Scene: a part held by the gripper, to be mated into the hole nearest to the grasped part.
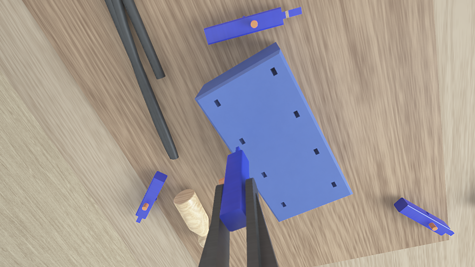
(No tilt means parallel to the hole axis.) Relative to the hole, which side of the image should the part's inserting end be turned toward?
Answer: Right
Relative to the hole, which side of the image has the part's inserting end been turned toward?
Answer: Left
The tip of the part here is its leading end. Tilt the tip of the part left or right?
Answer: Right
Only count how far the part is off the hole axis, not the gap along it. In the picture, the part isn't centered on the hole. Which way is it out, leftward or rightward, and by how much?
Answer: Leftward, 1.6 mm
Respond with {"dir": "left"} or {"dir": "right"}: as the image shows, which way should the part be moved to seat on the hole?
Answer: {"dir": "right"}
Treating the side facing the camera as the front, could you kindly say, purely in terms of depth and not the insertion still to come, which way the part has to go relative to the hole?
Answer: Toward the front
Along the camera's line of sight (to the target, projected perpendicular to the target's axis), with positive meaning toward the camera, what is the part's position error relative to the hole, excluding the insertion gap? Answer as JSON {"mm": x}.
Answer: {"mm": -1.1}
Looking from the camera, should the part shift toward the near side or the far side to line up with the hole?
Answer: Near side
